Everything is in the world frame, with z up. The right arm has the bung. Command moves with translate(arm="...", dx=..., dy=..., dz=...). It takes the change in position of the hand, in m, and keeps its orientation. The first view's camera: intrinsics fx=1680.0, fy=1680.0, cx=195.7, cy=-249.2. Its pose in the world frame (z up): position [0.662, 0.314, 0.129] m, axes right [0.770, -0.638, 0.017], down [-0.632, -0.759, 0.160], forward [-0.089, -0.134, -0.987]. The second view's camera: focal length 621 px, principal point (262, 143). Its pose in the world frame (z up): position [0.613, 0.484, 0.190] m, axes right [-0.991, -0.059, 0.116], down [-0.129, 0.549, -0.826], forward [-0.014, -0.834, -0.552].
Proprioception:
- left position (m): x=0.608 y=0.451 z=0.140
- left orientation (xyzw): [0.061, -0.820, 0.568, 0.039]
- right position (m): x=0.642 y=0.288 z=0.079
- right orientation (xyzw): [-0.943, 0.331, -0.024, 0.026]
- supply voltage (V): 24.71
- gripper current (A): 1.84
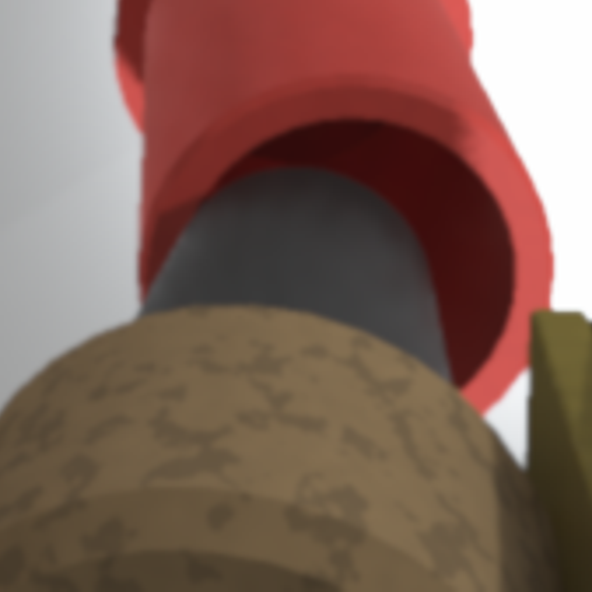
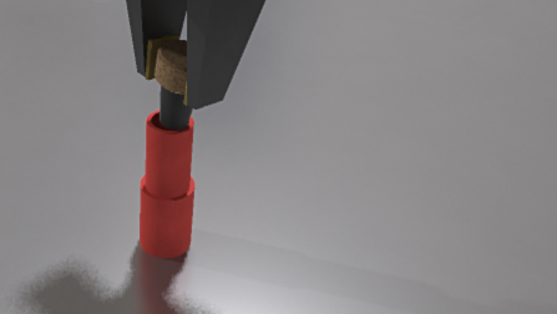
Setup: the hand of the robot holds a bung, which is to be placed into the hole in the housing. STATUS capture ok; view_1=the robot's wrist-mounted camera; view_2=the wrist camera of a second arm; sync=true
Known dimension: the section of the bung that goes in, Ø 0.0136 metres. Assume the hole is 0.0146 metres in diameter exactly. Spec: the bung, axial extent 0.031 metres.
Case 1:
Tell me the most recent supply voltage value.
24.71 V

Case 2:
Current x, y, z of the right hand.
x=0.642 y=0.288 z=0.079
